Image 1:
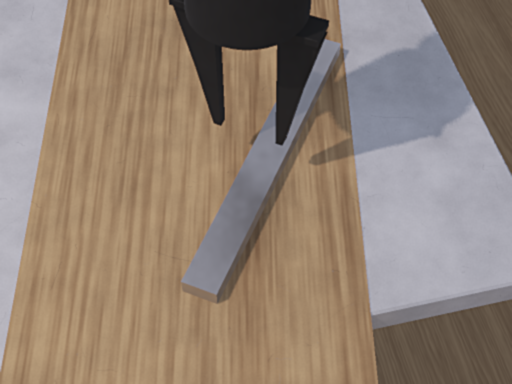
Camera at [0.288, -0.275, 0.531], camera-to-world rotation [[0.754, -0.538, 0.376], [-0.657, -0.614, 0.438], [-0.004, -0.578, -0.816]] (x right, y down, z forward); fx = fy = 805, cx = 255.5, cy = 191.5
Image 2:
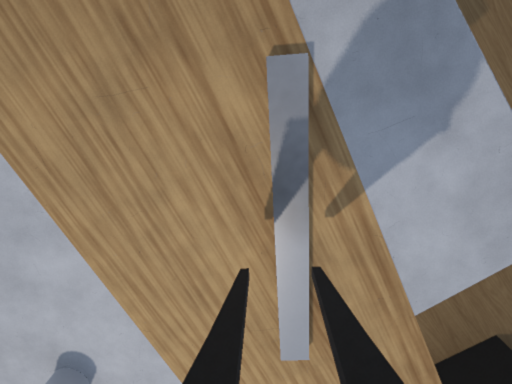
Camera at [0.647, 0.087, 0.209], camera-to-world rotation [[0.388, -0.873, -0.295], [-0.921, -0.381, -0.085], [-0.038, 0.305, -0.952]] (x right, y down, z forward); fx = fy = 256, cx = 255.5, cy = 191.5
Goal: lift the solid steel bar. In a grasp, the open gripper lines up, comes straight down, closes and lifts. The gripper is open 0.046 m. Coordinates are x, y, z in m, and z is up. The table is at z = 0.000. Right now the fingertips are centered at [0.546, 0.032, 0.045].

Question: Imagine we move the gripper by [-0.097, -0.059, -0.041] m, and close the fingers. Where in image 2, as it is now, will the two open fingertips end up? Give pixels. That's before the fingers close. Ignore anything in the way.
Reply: [269, 341] and [314, 341]

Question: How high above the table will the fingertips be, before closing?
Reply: 0.004 m

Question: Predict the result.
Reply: It swings in the fingers, since they grip too far from its center of mass.
